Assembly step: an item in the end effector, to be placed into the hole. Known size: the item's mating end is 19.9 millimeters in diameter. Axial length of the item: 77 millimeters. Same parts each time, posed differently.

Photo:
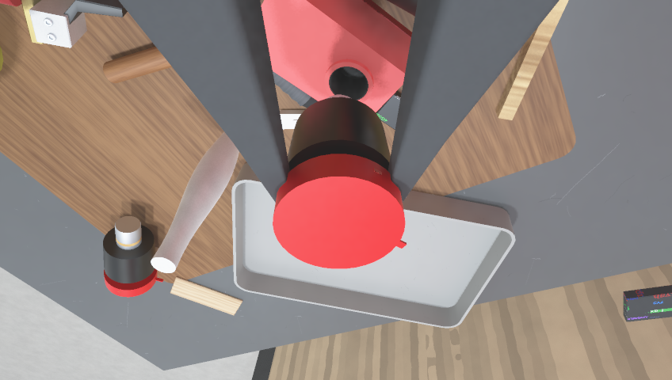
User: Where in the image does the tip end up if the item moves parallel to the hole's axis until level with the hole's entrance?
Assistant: (348, 79)

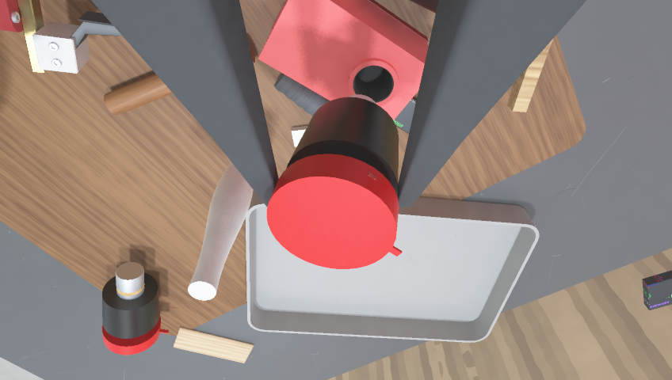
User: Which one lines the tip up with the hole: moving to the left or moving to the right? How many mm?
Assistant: 7 mm right
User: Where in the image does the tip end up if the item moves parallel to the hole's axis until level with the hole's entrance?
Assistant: (360, 86)

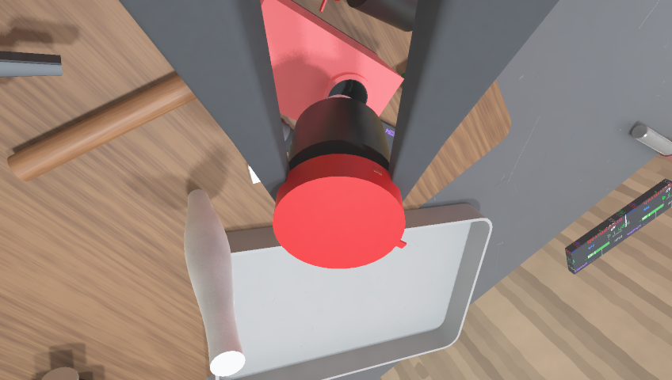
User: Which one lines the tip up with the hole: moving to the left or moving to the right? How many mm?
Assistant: 8 mm right
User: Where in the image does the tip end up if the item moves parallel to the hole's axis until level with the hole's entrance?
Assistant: (332, 103)

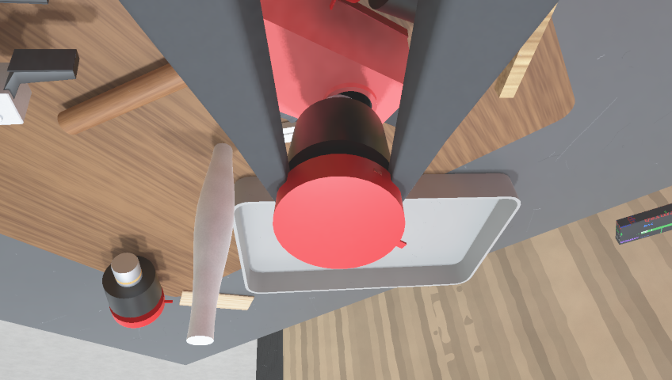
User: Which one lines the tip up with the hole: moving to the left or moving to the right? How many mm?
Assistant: 5 mm right
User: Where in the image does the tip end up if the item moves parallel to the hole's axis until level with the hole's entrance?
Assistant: (338, 108)

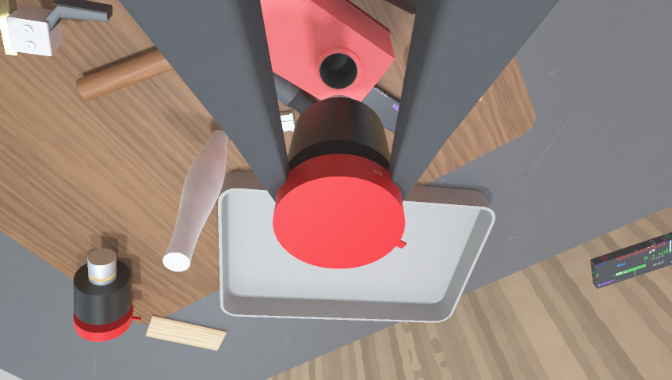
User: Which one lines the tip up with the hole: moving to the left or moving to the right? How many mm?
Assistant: 0 mm
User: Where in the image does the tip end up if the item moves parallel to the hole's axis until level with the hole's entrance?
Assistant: (338, 71)

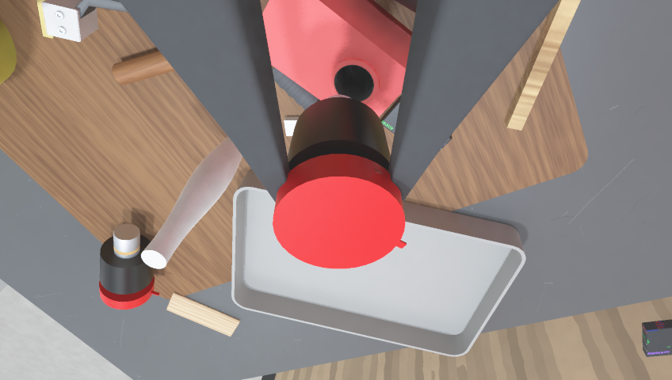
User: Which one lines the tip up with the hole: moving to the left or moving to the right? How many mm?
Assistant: 1 mm right
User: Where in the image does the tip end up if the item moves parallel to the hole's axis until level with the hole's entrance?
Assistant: (350, 85)

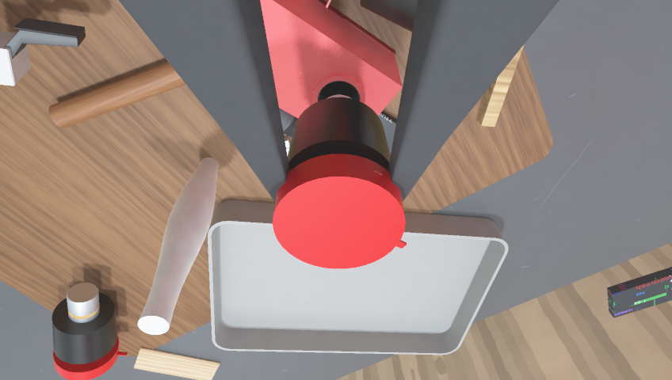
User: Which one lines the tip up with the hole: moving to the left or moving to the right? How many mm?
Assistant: 0 mm
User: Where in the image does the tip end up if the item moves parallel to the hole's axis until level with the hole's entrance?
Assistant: (338, 100)
